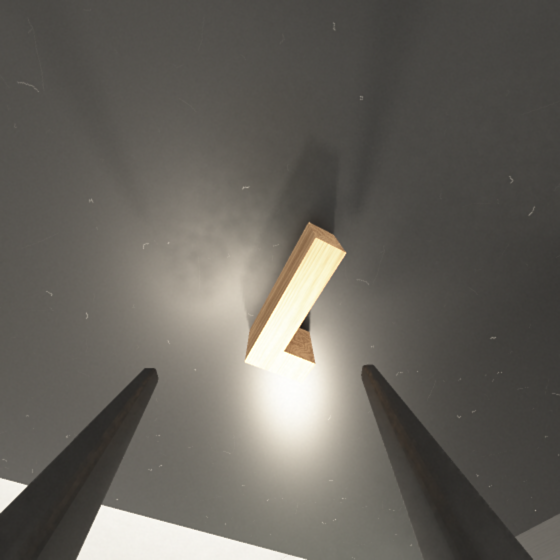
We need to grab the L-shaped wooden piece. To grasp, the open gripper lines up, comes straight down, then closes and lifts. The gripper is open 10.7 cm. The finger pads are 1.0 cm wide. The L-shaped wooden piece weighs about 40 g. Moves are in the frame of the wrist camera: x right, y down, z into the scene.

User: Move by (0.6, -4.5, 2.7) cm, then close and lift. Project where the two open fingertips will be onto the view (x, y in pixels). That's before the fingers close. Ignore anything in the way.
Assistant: (187, 287) and (358, 285)

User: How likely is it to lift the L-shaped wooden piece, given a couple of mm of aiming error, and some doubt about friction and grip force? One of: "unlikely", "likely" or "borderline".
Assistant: likely
